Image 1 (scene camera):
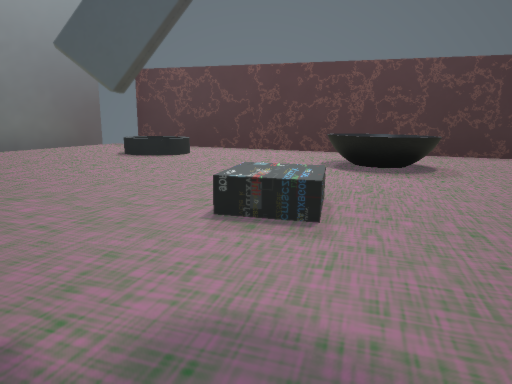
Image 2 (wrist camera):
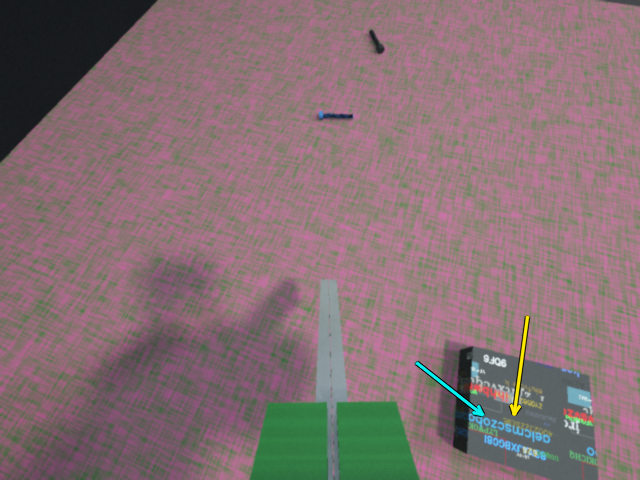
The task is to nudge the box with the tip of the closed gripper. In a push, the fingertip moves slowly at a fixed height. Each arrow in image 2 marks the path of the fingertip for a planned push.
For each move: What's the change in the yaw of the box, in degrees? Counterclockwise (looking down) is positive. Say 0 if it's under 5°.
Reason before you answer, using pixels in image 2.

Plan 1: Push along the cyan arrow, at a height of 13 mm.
Center of mass: (519, 411)
Path: (417, 363) to (482, 414)
Looking along the push, its line passes 15 mm right of the center of mass.
Pushing on the right turns it counterclockwise.
Answer: 18
